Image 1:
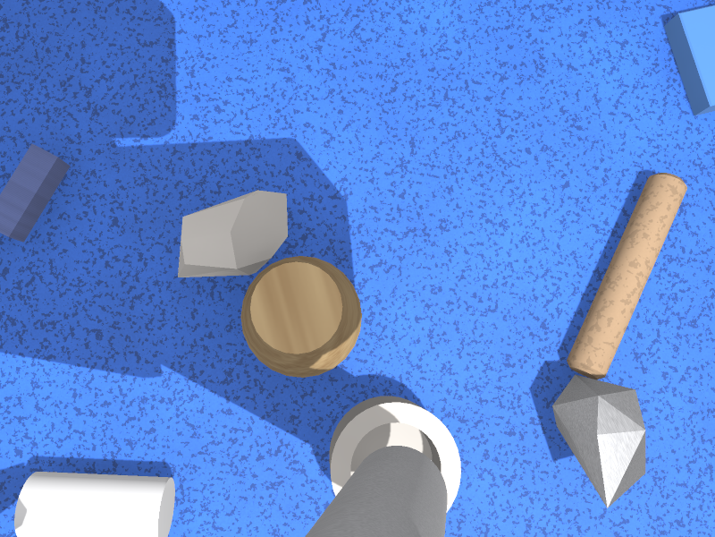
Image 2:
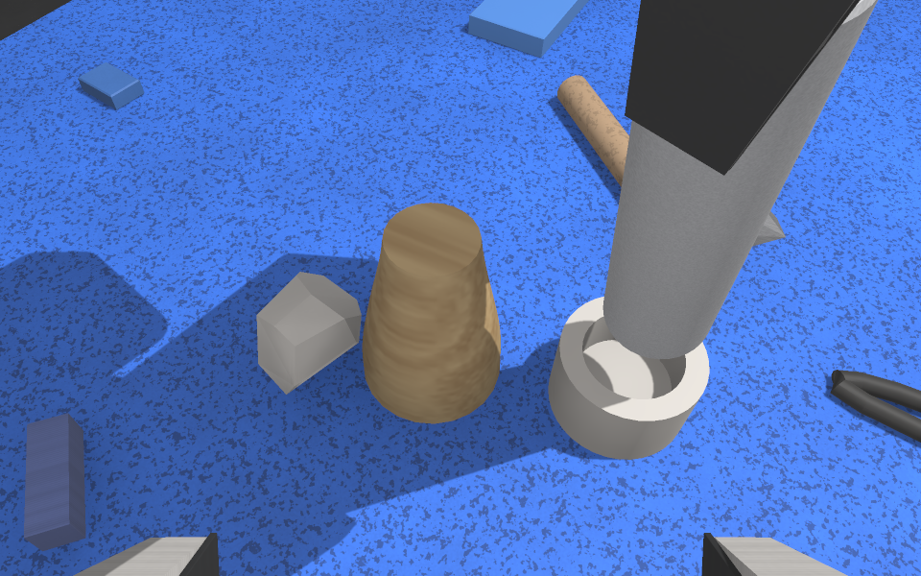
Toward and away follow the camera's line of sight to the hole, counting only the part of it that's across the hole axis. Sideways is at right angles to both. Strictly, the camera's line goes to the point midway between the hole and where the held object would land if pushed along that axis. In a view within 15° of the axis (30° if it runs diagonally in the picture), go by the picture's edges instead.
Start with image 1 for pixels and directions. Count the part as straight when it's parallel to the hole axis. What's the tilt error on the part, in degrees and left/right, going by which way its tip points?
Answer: 14° right
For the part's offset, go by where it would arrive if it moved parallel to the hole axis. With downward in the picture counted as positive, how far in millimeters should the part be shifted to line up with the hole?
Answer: -2 mm
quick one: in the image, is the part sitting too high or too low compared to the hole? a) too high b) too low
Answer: b
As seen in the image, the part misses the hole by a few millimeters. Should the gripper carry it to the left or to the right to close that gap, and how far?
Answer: To the right, 3 mm
